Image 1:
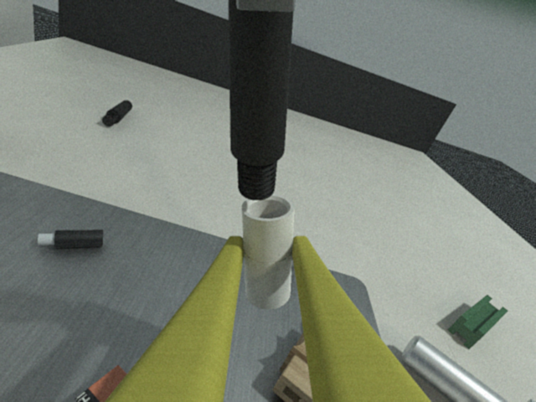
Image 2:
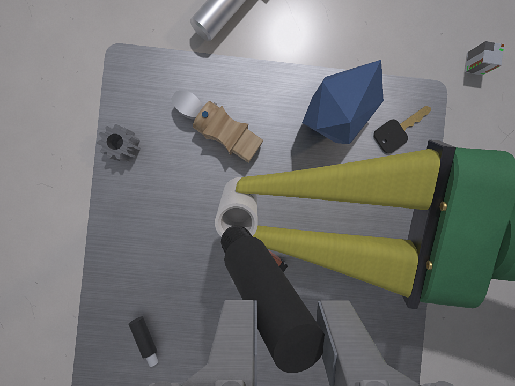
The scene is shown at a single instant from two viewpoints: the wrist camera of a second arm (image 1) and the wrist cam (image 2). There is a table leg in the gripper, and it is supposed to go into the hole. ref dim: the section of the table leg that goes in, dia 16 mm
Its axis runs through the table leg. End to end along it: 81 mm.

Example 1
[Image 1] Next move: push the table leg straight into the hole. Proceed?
Not yet. Swing the table leg's tail end 2° to the left and 16° further from the camera, pivoting on its tip. Move the table leg 4.8 mm to the right. Then guide it straight in.
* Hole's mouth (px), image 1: (268, 206)
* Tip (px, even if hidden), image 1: (256, 188)
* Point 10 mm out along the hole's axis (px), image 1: (268, 185)
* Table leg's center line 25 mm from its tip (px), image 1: (257, 138)
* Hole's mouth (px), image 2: (236, 223)
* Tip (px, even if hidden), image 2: (235, 238)
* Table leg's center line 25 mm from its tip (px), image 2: (248, 261)
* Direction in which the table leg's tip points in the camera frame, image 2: [-0.29, -0.27, 0.92]
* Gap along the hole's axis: 8.9 mm
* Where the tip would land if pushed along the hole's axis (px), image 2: (236, 231)
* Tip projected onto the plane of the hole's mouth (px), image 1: (256, 206)
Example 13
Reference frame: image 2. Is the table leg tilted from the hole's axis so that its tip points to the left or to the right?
Left
